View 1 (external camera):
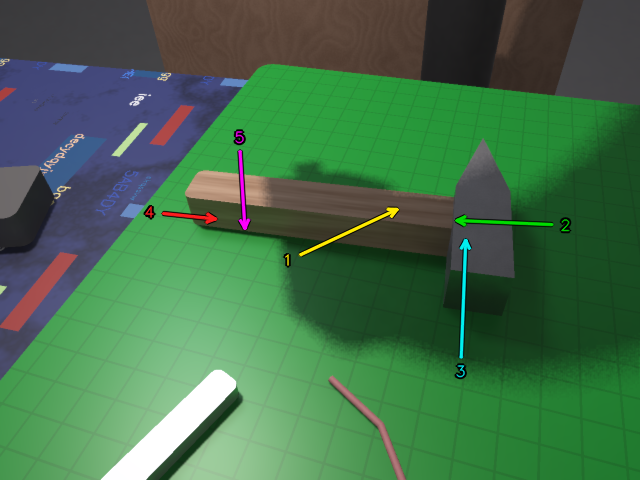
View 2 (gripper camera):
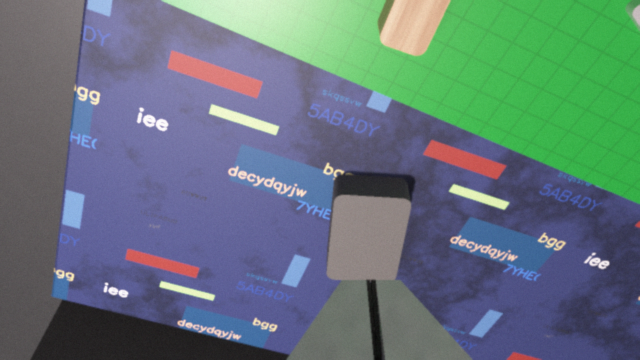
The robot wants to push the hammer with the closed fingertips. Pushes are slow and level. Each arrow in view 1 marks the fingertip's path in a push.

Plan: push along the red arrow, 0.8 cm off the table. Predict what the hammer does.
It slides along with almost no turn.
